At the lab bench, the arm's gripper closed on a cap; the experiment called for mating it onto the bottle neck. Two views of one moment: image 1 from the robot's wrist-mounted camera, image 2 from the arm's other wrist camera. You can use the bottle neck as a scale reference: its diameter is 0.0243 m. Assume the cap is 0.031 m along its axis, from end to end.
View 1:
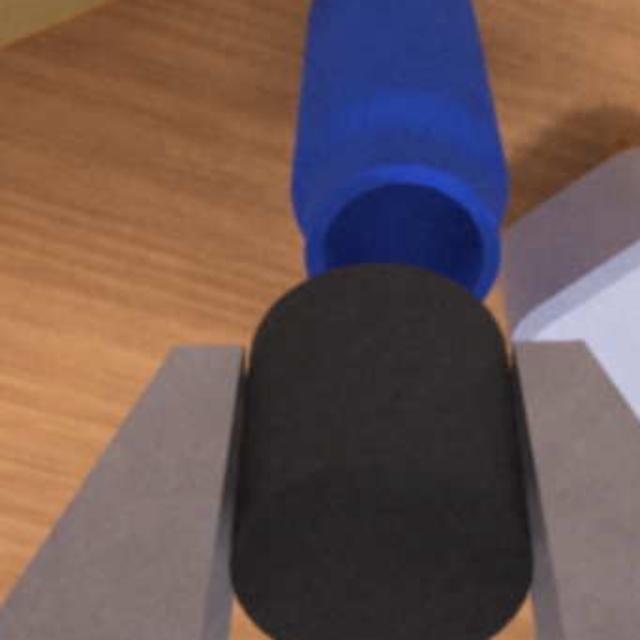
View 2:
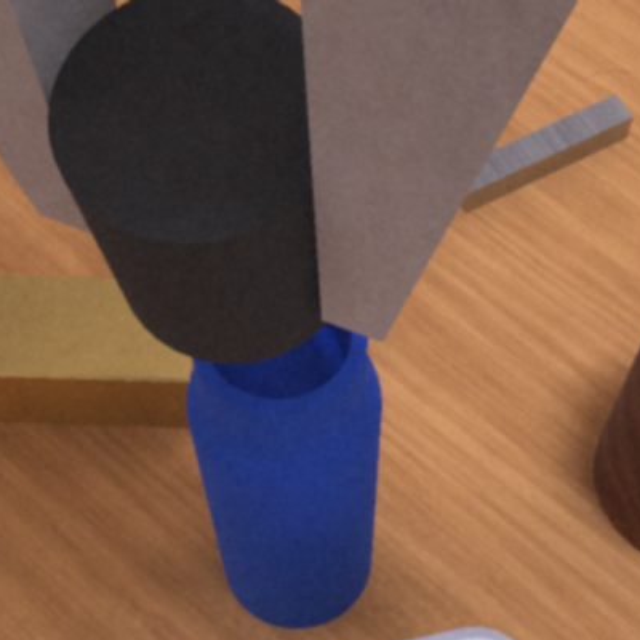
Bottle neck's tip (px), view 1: [402, 256]
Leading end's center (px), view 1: [378, 365]
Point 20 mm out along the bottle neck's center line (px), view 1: [406, 339]
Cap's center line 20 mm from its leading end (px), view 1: [380, 493]
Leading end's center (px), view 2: [237, 253]
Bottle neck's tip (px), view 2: [278, 334]
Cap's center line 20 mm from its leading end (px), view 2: [211, 166]
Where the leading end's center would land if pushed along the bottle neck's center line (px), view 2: [248, 342]
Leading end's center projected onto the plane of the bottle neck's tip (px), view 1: [377, 276]
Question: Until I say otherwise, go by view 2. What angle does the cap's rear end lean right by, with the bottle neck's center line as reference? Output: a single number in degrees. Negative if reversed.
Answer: -4
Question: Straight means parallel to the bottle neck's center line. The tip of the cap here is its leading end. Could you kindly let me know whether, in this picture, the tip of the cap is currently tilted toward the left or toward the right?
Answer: The tip is tilted toward the right.
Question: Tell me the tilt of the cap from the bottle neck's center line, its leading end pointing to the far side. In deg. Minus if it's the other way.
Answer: 7
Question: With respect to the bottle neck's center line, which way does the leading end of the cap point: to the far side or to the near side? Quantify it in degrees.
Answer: 7 degrees to the far side
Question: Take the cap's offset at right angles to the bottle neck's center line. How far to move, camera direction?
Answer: 0.8 mm away from the camera.
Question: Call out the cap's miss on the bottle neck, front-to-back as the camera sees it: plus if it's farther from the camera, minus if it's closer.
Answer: -0.8 mm
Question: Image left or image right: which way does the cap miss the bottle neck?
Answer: Image left
